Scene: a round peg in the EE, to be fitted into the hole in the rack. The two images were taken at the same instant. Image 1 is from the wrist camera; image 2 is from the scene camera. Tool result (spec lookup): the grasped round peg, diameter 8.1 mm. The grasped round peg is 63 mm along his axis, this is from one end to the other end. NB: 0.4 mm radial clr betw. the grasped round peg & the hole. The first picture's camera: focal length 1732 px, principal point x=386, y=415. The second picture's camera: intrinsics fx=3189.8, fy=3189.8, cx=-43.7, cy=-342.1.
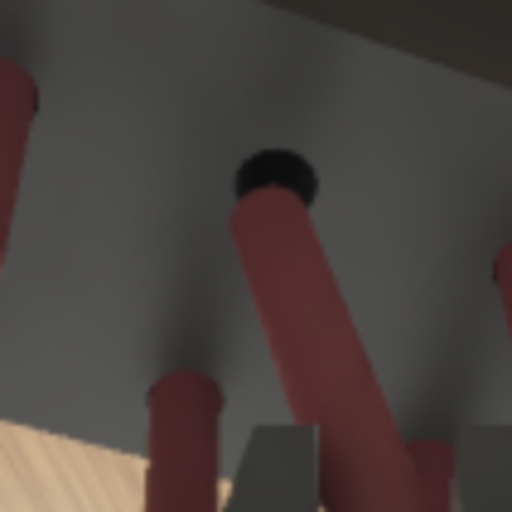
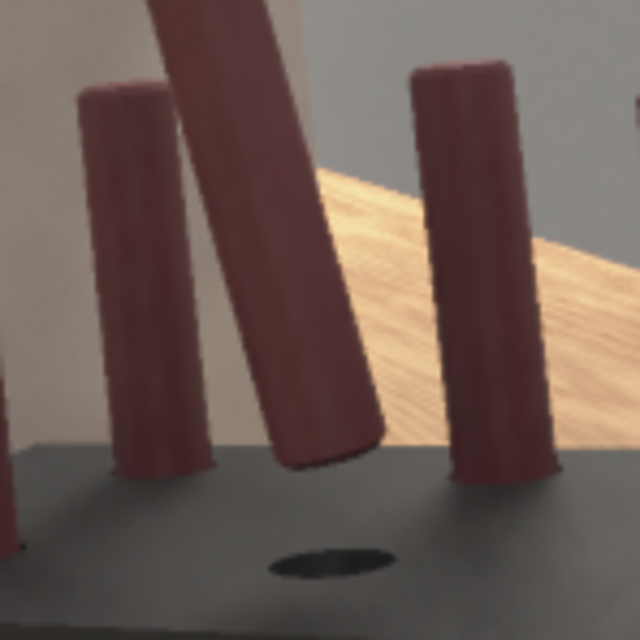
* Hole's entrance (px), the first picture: x=276, y=185
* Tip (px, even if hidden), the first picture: x=267, y=219
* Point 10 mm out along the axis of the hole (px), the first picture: x=277, y=235
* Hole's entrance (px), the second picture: x=332, y=563
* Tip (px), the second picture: x=333, y=454
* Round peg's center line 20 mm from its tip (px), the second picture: x=254, y=174
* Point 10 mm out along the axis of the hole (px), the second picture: x=316, y=417
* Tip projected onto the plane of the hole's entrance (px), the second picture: x=345, y=563
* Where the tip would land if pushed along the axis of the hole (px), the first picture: x=266, y=183

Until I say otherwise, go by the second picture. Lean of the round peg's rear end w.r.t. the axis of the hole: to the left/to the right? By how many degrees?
Left, 10°

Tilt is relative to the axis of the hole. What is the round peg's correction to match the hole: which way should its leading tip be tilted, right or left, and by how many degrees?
Left, 10 degrees

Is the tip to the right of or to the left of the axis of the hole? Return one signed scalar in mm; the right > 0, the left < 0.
0.9

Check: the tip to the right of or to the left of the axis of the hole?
Right

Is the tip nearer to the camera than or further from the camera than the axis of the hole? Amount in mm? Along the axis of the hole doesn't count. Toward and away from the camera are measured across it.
Nearer, 0.5 mm

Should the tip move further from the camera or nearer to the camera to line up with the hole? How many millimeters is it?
Further, 0.5 mm
